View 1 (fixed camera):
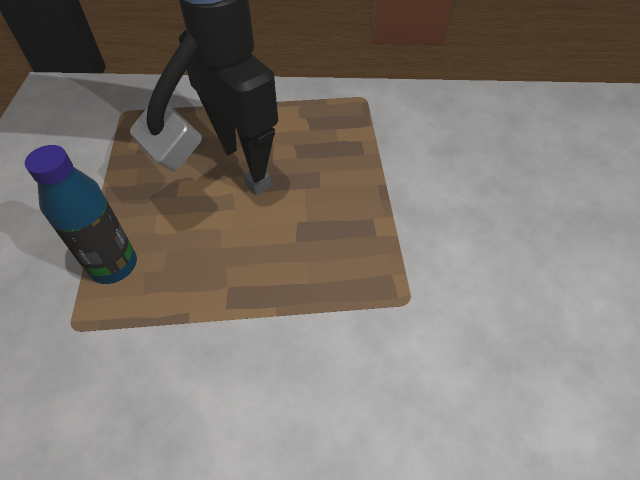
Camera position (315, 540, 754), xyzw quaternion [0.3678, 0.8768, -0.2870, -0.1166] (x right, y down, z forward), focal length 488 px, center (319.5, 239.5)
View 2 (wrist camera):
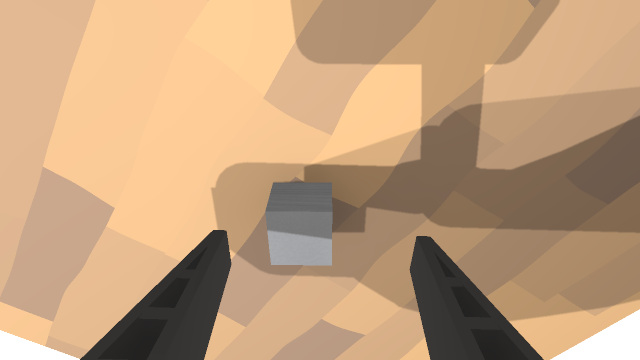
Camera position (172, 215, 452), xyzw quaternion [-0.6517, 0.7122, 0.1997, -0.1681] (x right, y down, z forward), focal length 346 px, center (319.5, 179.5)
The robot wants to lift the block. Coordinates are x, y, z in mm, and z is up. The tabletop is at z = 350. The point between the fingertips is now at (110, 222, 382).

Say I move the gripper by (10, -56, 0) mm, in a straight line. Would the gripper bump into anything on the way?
No.

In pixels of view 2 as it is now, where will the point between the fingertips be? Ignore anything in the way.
(546, 206)

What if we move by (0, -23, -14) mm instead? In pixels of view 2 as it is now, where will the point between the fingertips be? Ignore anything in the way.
(400, 215)

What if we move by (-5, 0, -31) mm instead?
(323, 201)

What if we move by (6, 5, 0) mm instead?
(300, 235)

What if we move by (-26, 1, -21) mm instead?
(324, 266)
